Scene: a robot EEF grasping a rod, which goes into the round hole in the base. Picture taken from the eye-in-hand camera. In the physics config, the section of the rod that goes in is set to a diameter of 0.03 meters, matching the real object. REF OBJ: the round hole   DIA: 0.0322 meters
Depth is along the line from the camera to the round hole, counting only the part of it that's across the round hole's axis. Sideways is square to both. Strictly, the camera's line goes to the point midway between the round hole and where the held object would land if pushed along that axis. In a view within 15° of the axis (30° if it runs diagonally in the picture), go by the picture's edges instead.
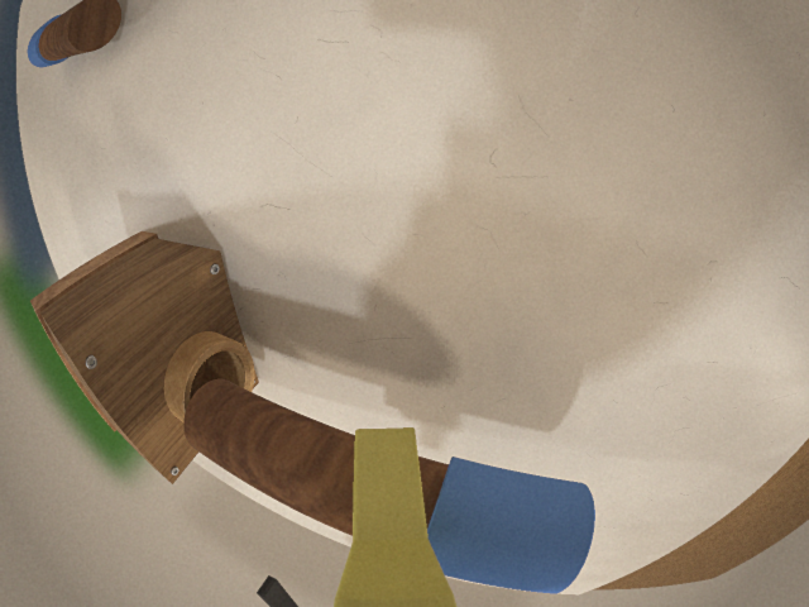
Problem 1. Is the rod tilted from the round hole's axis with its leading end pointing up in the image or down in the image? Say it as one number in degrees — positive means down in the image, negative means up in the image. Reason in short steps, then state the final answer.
Leading end at (213, 416)
50 mm back along its center line: (325, 473)
If it were straight, that would be at (326, 474)
The difference has a component of 0.9 px up in the image
At about 3.06 px/mm, that's 0.9 / 3.06 = 0.3 mm
Its tail end leans asin(0.3 / 50) = 0° that way
Final answer: 0

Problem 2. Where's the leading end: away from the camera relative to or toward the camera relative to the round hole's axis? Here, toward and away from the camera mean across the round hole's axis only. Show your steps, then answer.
Leading end at (213, 416), round hole at (222, 389)
Gap along the axis ≈ 6.5 mm
Pushed straight in, it lands at (202, 409)
Its miss has a component of 9.0 px toward the camera
Scale that way ≈ 1.63 px/mm
Offset = 9.0 / 1.63 = 5.5 mm
Final answer: toward

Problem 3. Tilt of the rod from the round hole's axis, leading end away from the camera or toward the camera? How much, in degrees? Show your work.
Leading end at (213, 416)
50 mm back along its center line: (325, 473)
If it were straight, that would be at (326, 474)
The difference has a component of 0.8 px toward the camera
At about 1.04 px/mm, that's 0.8 / 1.04 = 0.8 mm
Its tail end leans asin(0.8 / 50) = 1° that way, so its leading end points away from the camera
Final answer: away, 1°
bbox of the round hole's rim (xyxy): [193, 352, 248, 425]
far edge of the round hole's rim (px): (242, 402)
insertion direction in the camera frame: [-0.94, -0.22, 0.25]
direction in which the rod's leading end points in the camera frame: [-0.94, -0.21, 0.26]
